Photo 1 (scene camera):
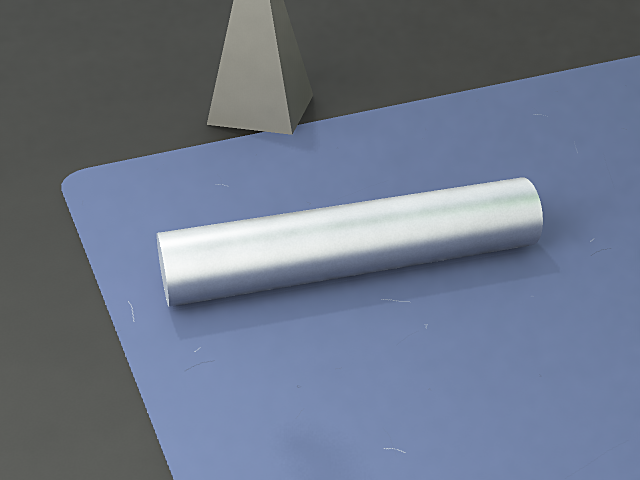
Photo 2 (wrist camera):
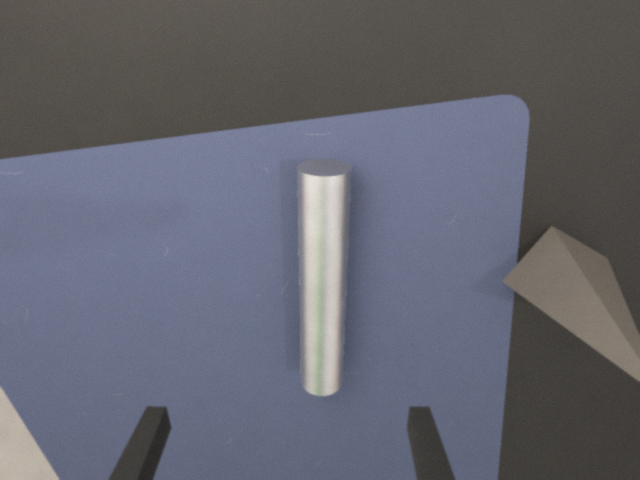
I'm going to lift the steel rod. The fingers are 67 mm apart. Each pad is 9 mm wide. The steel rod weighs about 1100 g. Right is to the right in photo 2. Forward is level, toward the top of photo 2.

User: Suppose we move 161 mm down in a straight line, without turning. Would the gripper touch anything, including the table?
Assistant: No.
